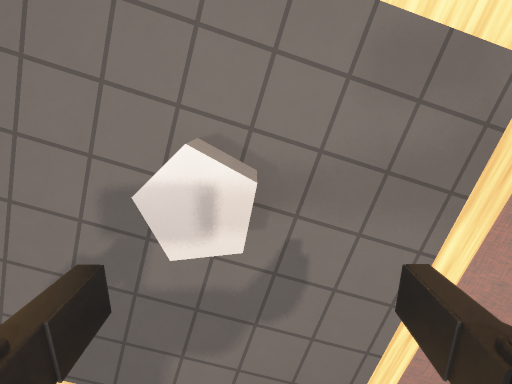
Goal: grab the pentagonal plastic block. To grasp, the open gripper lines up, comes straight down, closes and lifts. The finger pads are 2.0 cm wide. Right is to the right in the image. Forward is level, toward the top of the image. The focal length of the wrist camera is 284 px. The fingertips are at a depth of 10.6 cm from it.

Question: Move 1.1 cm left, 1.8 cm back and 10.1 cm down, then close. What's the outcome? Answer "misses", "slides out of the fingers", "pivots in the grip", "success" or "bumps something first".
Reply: success
